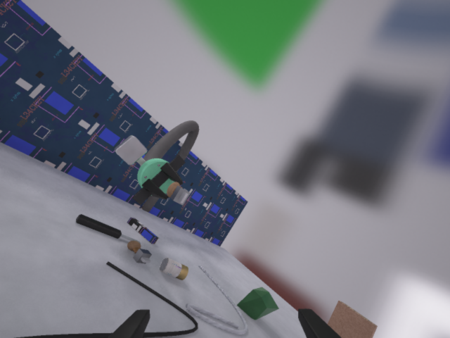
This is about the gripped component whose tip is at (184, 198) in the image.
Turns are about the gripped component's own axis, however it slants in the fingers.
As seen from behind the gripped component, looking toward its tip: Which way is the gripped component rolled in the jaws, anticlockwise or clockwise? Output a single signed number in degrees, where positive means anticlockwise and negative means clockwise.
-16
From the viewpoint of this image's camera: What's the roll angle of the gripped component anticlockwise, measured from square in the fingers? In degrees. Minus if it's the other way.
+16
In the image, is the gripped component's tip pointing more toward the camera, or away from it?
toward
